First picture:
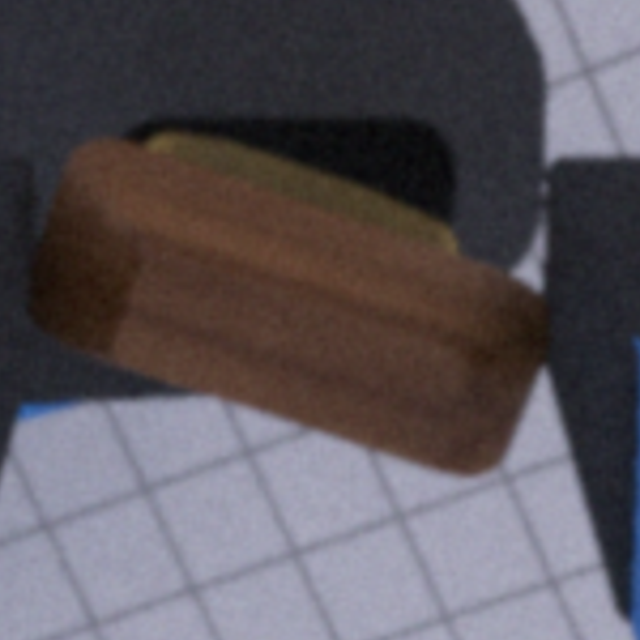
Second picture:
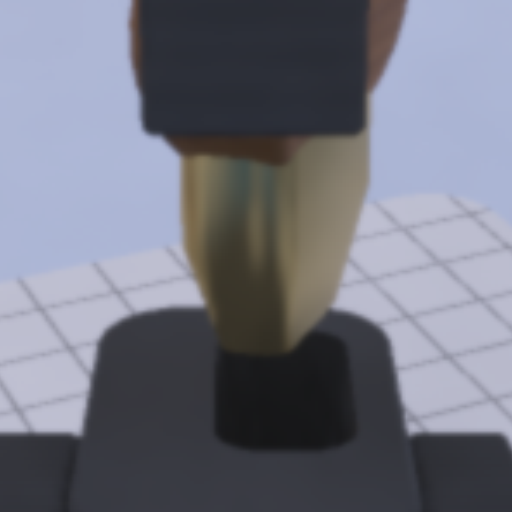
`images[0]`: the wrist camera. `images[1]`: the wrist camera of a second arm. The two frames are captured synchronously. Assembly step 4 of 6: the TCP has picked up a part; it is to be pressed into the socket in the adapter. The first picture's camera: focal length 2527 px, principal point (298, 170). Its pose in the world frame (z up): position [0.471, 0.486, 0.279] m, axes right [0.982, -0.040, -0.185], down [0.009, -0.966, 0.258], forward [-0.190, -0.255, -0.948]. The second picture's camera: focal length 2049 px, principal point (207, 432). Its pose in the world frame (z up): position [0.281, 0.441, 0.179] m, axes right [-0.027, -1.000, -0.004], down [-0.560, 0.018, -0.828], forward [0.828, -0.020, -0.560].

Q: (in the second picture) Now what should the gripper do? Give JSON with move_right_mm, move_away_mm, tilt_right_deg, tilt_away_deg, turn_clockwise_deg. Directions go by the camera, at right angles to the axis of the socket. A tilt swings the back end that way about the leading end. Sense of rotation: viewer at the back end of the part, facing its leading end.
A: {"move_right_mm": 0.4, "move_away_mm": -0.4, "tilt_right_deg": 0, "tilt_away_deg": 0, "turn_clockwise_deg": -20}
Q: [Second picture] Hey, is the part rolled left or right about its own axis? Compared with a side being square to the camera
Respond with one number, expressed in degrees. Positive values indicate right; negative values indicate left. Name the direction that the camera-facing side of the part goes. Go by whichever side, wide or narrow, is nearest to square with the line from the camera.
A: -19
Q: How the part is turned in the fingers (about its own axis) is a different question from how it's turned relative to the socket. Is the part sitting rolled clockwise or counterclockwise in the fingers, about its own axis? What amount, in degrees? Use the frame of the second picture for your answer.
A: 19° clockwise
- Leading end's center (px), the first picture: (289, 202)
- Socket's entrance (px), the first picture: (284, 187)
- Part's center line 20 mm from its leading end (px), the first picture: (290, 275)
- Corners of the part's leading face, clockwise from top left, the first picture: (204, 133), (399, 200), (373, 270), (179, 203)
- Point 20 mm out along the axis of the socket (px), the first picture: (283, 257)
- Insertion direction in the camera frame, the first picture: [-0.01, -0.25, 0.97]
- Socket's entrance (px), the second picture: (283, 386)
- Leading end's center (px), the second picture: (279, 321)
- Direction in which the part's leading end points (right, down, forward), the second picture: [0.01, 0.92, 0.39]
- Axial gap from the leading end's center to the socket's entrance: 6 mm
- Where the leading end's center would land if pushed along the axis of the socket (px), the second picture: (279, 384)
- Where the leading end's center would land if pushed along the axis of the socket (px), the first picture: (289, 183)
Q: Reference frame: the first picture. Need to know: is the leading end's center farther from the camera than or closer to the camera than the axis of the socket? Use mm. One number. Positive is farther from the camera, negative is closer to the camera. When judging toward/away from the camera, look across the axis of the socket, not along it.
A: 0
